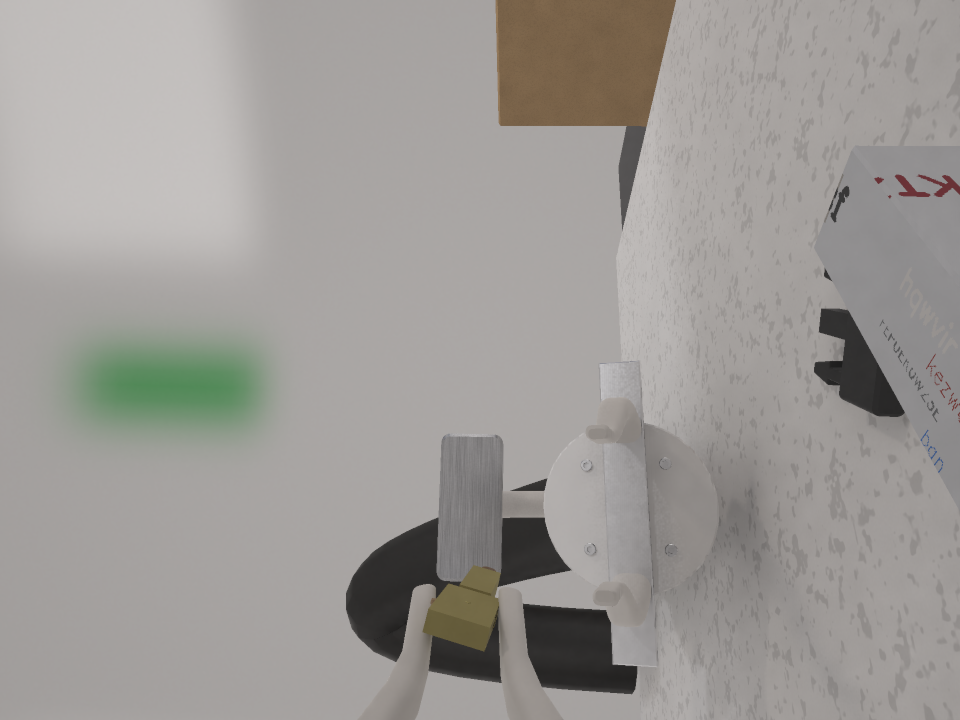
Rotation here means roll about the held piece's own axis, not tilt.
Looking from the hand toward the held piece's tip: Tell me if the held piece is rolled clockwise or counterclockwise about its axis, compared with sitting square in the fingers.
Clockwise
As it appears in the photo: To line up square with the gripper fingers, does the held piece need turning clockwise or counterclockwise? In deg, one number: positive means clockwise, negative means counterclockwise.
-12
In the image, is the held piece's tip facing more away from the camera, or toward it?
Away
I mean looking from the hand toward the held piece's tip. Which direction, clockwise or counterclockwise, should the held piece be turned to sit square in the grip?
Counterclockwise
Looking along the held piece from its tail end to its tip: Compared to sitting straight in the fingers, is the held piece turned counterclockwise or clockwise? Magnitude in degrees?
Clockwise, 12°
